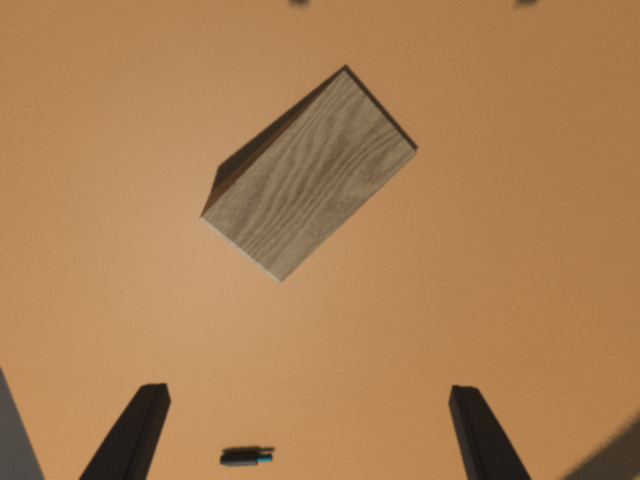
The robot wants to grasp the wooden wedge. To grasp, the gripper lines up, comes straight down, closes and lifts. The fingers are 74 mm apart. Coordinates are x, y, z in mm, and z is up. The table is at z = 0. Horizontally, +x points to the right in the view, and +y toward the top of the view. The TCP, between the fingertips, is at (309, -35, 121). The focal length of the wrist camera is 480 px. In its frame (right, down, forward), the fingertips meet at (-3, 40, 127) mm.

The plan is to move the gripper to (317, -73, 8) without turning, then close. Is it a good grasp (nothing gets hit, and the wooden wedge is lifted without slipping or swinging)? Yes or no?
No

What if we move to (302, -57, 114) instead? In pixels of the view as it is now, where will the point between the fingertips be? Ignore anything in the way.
(287, 418)

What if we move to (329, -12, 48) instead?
(367, 186)
